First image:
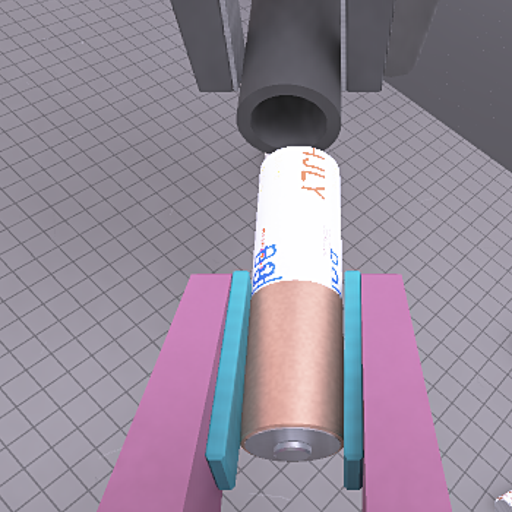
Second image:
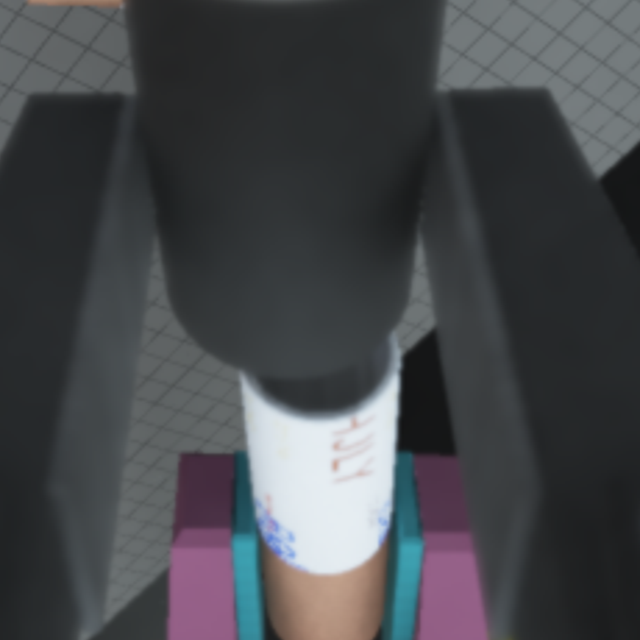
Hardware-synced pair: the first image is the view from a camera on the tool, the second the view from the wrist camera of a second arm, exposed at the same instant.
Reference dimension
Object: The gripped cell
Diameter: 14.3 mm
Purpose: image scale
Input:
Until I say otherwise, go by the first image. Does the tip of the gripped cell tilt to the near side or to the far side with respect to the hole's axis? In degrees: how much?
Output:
far side, 3°
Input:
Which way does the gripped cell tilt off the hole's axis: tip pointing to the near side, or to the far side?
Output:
far side
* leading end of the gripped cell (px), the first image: (300, 172)
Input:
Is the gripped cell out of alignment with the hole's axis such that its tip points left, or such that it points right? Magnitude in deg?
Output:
left, 1°
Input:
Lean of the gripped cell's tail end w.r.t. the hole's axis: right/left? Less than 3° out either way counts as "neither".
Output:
neither
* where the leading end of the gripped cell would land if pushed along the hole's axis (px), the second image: (319, 265)
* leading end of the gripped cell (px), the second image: (318, 347)
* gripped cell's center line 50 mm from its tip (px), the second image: (324, 596)
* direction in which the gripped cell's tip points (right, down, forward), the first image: [-0.02, -0.80, 0.60]
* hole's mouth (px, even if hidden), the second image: (287, 266)
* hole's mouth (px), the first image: (288, 123)
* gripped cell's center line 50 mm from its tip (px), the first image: (292, 446)
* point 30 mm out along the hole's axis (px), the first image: (279, 255)
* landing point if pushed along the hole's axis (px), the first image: (302, 124)
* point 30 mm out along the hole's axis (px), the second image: (290, 446)
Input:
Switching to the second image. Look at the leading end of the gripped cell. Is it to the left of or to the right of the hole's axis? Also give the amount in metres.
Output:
right, 0.0026 m
